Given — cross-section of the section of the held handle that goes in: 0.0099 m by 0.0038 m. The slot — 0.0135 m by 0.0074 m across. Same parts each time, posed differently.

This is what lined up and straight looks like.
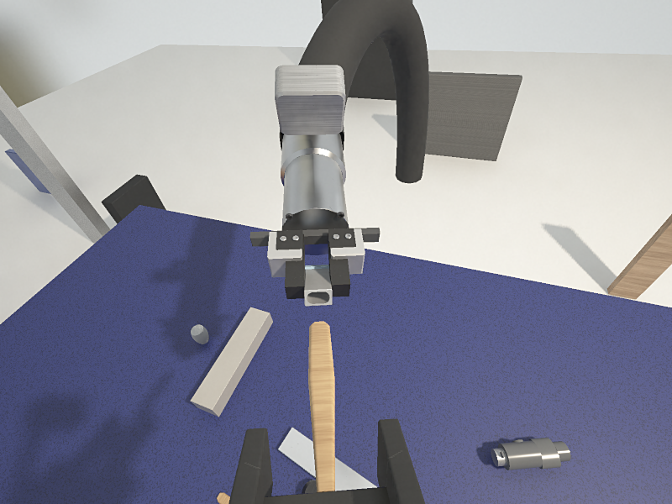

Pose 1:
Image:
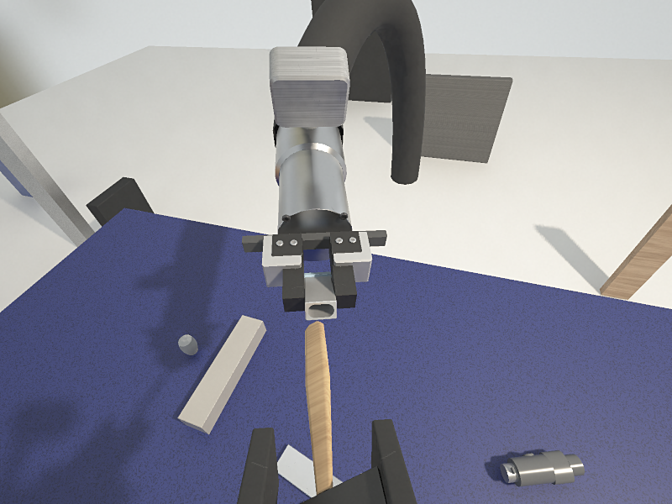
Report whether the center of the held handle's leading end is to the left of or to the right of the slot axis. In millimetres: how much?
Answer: 4.1 mm left

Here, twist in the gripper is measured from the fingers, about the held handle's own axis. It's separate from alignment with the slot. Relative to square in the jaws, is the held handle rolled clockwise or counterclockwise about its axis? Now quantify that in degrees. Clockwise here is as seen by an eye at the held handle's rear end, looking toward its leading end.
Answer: 26° counterclockwise

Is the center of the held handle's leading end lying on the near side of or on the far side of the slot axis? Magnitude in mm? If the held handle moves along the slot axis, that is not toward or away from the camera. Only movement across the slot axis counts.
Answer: 4.1 mm to the far side

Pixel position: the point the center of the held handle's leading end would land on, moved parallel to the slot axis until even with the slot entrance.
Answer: [313, 318]

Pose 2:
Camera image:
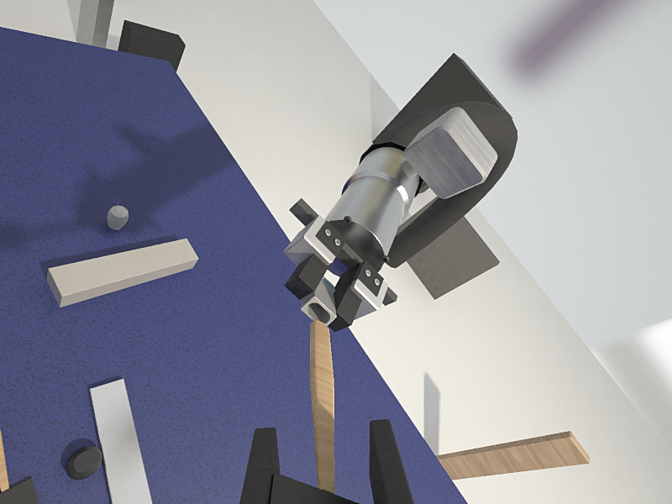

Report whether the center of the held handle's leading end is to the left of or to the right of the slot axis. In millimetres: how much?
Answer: 0.3 mm right

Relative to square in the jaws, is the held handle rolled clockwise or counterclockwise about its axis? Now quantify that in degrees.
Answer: 32° clockwise

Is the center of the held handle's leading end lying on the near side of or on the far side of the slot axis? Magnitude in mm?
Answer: 3.8 mm to the far side

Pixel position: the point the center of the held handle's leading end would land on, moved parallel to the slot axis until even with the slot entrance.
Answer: [319, 320]

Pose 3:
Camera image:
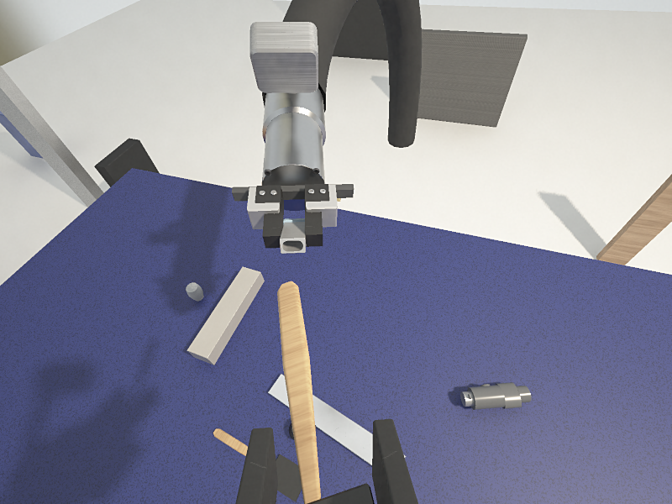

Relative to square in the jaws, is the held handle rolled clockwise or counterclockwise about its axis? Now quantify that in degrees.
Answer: 16° counterclockwise

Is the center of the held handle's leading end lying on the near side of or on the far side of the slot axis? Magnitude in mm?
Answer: 5.6 mm to the near side

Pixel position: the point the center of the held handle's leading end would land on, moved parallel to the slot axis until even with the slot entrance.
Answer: [293, 237]

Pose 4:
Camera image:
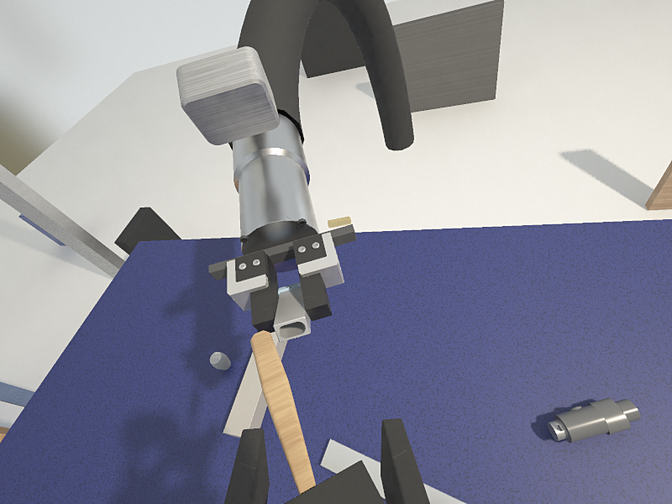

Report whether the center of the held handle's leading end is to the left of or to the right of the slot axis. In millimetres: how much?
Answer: 15.0 mm left

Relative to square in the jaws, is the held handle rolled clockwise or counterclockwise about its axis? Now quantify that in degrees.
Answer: 13° counterclockwise

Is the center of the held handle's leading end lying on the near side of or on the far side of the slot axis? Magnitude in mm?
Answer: 3.8 mm to the far side

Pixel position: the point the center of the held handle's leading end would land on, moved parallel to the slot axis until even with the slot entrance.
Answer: [259, 332]

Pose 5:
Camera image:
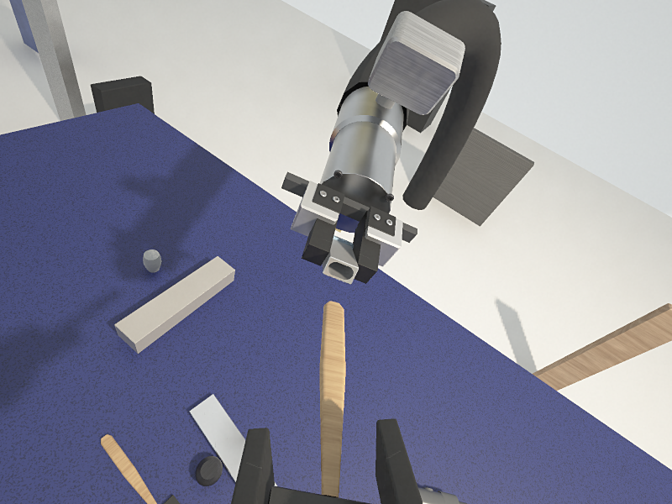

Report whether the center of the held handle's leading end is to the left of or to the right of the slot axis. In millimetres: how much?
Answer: 5.6 mm left

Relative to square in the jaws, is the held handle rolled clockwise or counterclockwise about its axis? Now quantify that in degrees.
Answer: 18° clockwise

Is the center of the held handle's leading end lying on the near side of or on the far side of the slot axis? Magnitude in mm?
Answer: 11.6 mm to the far side

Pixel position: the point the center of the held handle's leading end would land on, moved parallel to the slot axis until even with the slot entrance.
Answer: [332, 293]

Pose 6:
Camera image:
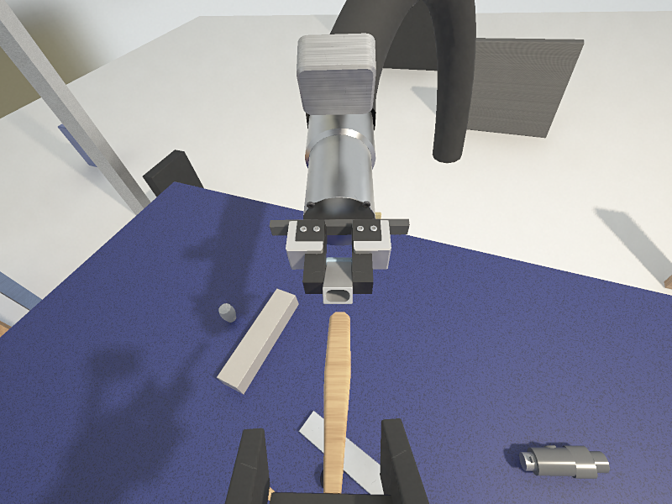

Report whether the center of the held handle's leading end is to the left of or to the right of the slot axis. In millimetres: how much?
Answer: 1.7 mm right

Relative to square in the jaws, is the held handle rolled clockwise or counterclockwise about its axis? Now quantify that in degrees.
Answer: 0°

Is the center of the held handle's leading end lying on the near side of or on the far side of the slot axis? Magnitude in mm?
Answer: 0.4 mm to the far side

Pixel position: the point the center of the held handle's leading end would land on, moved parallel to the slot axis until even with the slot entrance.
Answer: [340, 296]

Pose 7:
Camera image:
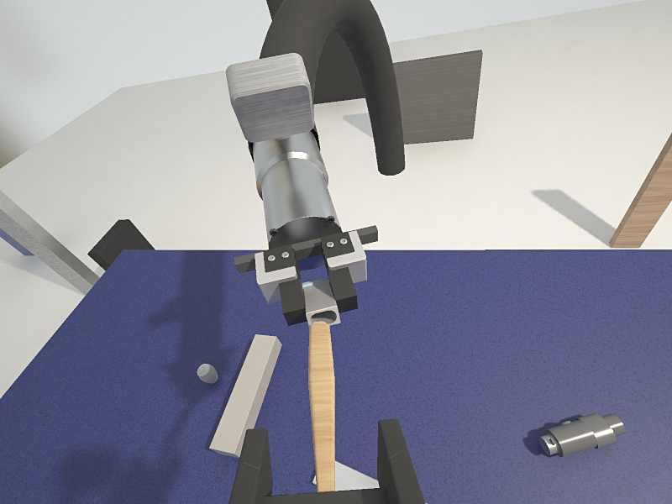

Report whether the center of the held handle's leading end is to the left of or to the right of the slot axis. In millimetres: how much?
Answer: 2.5 mm left

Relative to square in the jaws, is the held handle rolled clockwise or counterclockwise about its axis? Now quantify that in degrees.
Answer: 1° clockwise

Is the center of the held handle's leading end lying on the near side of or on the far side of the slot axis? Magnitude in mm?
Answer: 1.0 mm to the far side

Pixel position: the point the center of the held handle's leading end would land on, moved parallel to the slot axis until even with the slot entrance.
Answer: [318, 321]
